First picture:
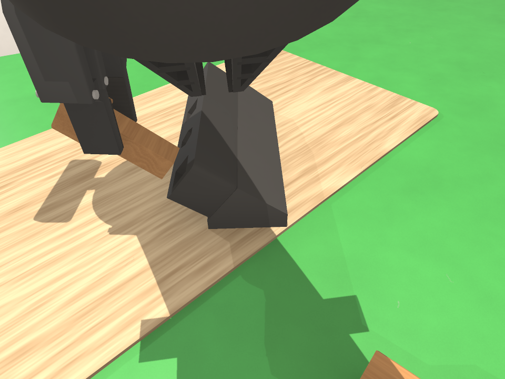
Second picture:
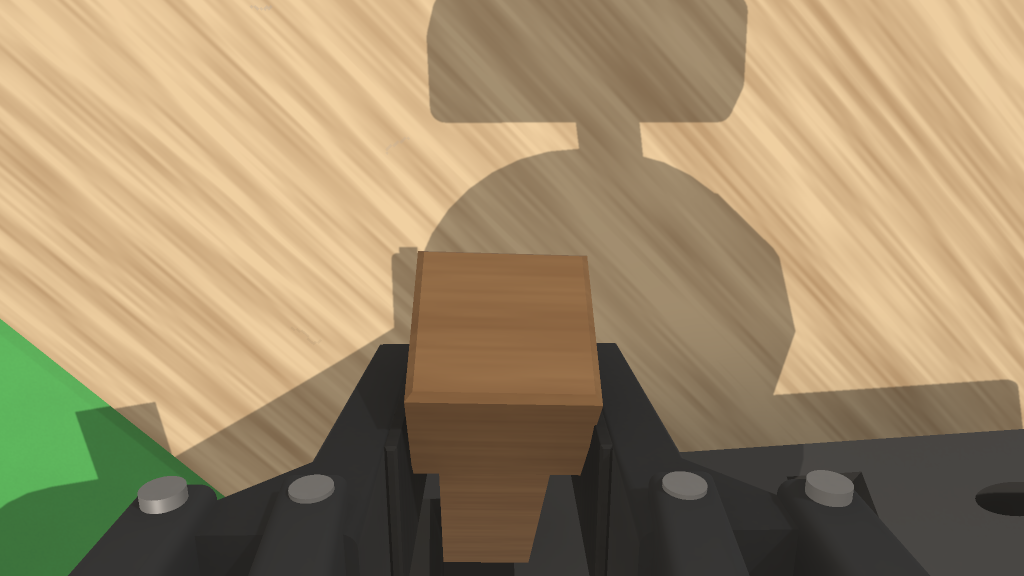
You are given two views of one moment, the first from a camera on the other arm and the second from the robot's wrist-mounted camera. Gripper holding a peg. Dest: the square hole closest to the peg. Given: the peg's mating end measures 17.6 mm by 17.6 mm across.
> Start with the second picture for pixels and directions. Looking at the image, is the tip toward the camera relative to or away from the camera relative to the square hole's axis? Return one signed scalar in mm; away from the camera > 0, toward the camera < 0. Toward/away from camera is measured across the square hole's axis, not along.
+0.1
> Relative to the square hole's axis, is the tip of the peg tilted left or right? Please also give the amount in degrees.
left, 5 degrees
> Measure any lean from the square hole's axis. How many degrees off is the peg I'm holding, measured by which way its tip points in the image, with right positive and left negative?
-5°
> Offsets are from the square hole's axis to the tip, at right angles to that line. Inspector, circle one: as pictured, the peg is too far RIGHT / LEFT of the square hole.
Right
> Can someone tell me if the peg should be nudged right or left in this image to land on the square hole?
It should be nudged left.
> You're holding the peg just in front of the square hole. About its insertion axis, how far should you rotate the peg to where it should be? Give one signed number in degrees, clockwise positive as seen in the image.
-3°
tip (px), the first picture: (170, 163)
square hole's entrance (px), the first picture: (180, 171)
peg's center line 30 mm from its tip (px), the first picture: (130, 140)
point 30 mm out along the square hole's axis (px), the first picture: (139, 151)
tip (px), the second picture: (486, 520)
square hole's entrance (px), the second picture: (471, 536)
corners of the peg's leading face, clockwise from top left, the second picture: (447, 480), (526, 481), (528, 562), (443, 562)
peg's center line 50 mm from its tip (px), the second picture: (496, 407)
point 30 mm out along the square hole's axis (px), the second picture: (459, 483)
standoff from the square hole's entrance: 7.5 mm
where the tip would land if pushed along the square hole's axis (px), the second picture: (488, 532)
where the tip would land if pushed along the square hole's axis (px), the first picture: (180, 168)
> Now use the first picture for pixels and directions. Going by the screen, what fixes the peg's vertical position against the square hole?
Bring it lower
